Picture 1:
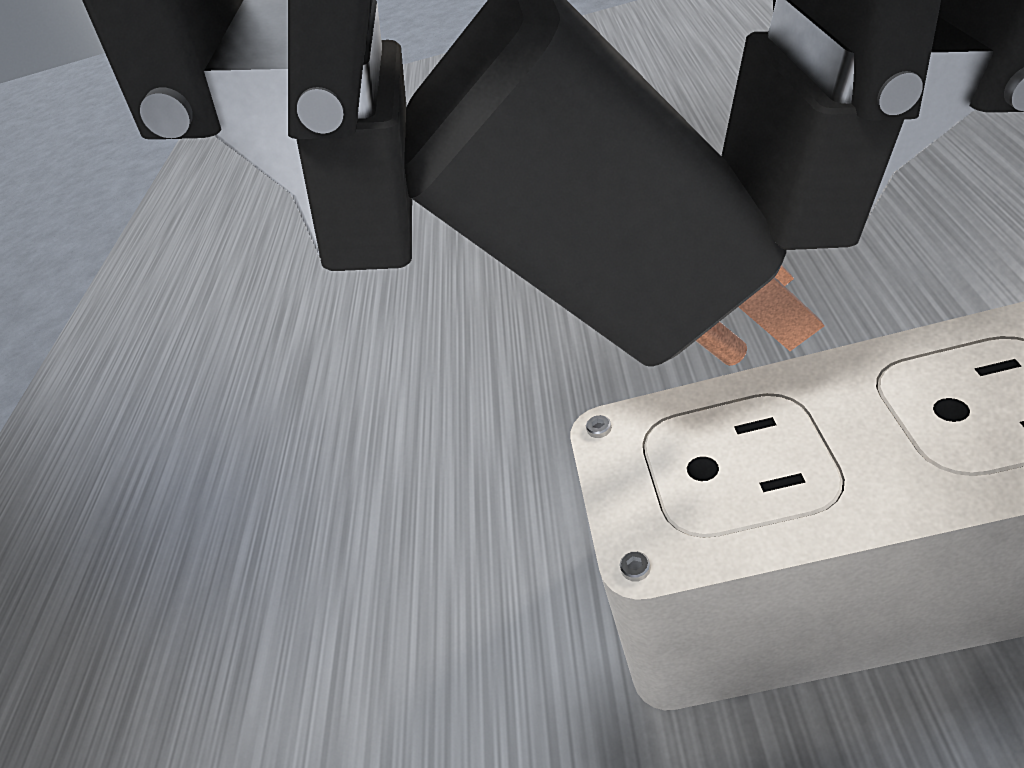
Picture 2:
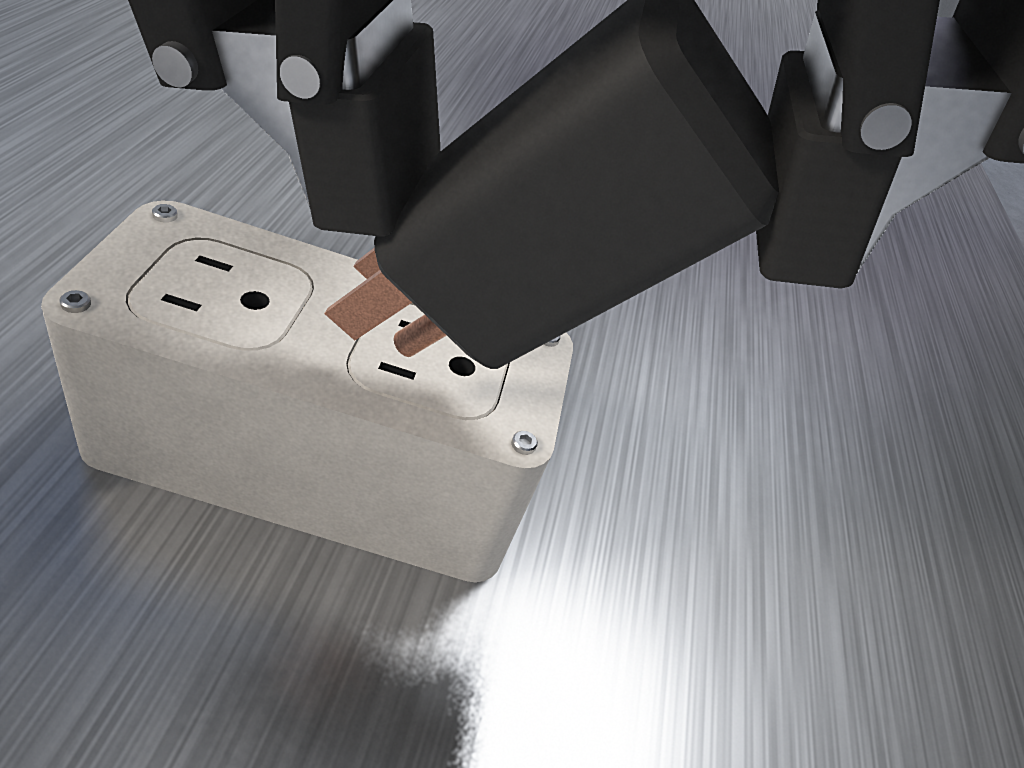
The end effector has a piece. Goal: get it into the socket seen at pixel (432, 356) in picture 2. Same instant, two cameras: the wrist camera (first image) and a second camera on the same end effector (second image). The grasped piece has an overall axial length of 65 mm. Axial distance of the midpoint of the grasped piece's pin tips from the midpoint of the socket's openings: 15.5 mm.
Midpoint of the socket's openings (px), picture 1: (737, 460)
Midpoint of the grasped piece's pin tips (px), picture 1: (765, 332)
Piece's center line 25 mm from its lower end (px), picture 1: (667, 248)
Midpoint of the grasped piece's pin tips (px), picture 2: (377, 321)
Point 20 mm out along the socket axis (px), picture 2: (452, 275)
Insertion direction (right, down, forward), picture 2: [-0.25, 0.67, 0.70]
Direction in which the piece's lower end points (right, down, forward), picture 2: [-0.74, 0.37, 0.56]
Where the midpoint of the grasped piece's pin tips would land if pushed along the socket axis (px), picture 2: (366, 385)
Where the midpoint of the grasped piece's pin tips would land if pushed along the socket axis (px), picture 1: (766, 397)
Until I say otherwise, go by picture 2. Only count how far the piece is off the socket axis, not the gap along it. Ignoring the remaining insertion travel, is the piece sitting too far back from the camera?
No.
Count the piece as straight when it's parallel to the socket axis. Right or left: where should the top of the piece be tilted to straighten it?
left
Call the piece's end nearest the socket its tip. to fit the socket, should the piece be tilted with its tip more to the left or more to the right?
right
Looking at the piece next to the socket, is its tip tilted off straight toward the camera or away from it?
Its tip is tilted off away from the camera.
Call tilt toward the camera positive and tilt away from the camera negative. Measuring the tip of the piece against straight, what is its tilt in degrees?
-7°
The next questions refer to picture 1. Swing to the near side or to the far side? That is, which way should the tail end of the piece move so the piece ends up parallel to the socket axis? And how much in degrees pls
10° to the far side
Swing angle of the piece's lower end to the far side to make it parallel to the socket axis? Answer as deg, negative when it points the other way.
-10
